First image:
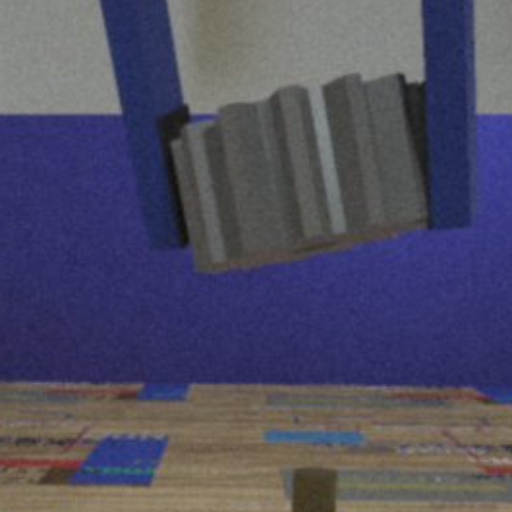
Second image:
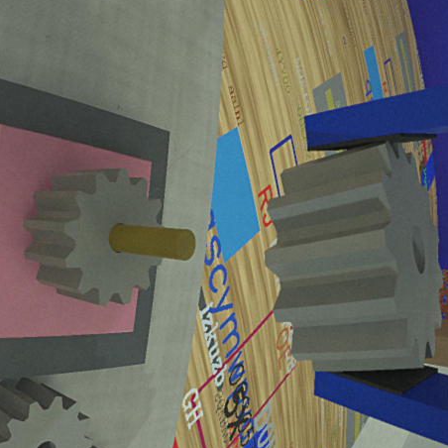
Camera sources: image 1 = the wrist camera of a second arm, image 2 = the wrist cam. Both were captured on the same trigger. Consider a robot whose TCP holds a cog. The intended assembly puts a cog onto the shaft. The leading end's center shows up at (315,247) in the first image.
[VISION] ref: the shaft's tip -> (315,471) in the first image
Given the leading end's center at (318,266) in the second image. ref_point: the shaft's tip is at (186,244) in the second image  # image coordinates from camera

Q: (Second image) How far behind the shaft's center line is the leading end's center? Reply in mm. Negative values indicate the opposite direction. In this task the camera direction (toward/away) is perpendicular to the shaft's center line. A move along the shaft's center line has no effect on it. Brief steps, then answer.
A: The second image: leading end at (318,266), shaft at (186,244)
The first image: leading end at (315,247), shaft at (315,471)
Let g be the gap along the axis, d the offset away from the second image's camera, and s the offset downward in the second image
s ≈ 1.7 mm
In the second image it looks 26.5 mm out along the axis: 0.78 g + 0.63 d - 0.01 s = 26.5
In the first image it looks 36.9 mm out along the axis: 0.98 g + 0.19 d - 0.09 s = 36.9
Solving: g = 39.0 mm, d = -6.2 mm
So: -6.2
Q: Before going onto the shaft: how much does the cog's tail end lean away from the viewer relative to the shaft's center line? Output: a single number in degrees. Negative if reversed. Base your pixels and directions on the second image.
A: -3
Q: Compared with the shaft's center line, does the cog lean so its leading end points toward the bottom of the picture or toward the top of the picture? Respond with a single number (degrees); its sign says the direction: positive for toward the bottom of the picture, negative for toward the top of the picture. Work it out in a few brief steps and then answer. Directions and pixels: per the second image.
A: Leading end at (318,266)
20 mm back along its center line: (414,250)
If it were straight, that would be at (415,275)
The difference has a component of 25.2 px toward the top of the picture
At about 5.81 px/mm, that's 25.2 / 5.81 = 4.3 mm
Its tail end leans asin(4.3 / 20) = 12° that way, so its leading end points toward the bottom of the picture
So: 12
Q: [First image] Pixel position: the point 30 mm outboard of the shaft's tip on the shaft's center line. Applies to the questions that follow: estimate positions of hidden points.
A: (321,302)
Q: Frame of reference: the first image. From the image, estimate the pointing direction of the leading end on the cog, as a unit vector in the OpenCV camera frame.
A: [0.20, 0.97, 0.13]
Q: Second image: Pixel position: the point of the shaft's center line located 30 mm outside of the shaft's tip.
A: (292,255)
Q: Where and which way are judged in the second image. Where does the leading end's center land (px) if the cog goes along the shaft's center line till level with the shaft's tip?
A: (170,249)
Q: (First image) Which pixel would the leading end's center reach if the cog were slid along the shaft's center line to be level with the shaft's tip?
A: (308,478)
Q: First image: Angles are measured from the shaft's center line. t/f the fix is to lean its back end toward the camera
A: true
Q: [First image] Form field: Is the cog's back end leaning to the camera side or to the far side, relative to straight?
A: The back end leans 3° to the far side.
